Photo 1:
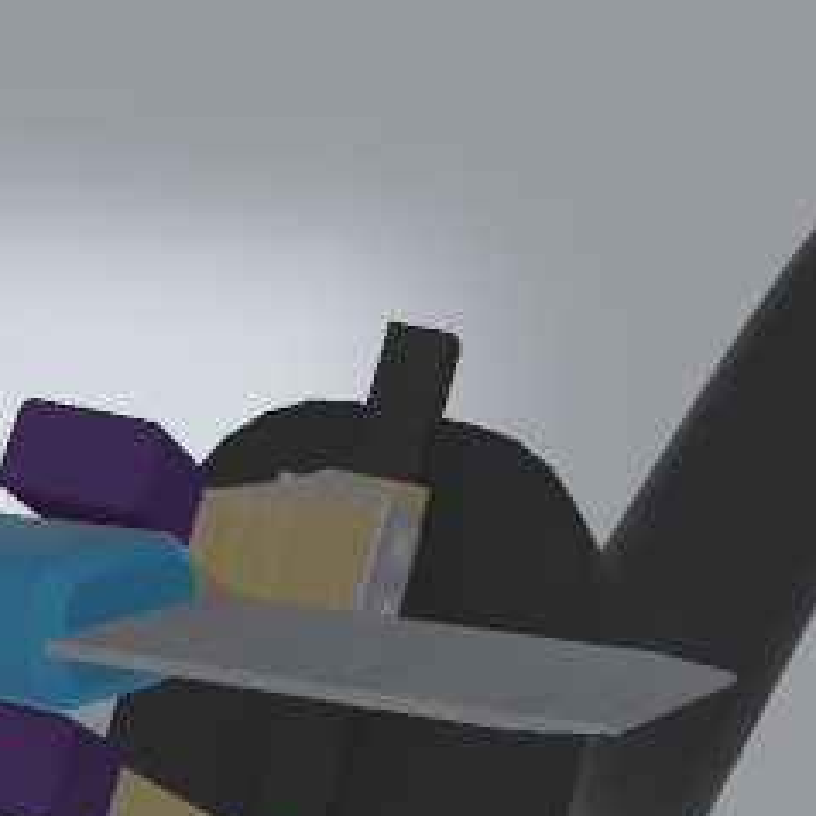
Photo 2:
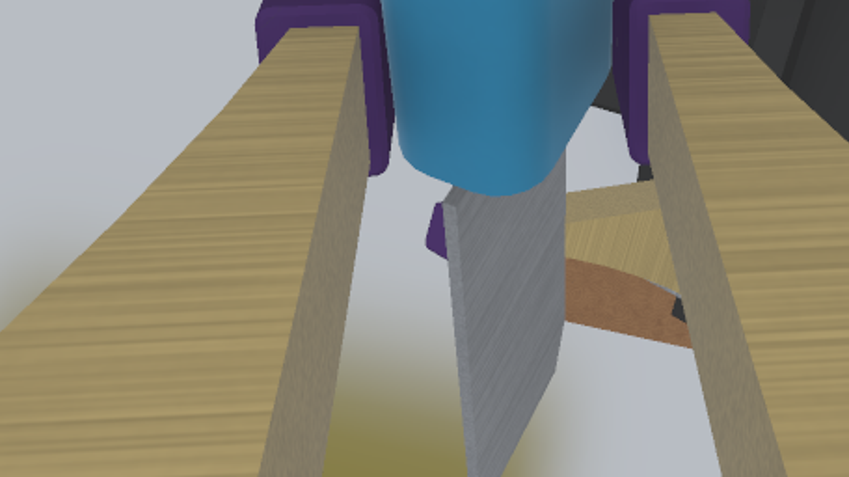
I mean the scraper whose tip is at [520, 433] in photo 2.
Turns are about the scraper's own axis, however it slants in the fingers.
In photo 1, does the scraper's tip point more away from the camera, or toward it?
toward
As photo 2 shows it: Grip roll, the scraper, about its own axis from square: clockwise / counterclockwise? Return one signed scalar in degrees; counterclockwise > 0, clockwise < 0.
-28
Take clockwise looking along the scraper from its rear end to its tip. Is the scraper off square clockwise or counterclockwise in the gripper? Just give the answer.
clockwise
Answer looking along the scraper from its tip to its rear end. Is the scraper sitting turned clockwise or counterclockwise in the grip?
counterclockwise
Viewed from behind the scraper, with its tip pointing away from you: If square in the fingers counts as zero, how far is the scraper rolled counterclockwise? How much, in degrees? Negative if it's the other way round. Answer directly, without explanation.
-28
